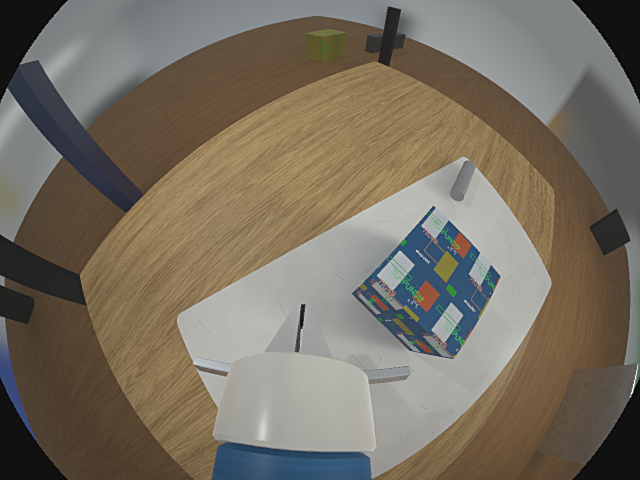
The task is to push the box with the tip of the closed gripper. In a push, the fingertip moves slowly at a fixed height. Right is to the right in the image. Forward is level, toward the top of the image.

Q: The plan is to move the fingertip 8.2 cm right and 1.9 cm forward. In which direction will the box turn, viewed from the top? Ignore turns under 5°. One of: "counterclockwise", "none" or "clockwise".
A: clockwise

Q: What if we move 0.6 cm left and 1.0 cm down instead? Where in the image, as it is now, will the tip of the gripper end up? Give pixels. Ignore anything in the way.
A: [296, 309]

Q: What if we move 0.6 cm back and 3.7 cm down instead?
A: [306, 318]
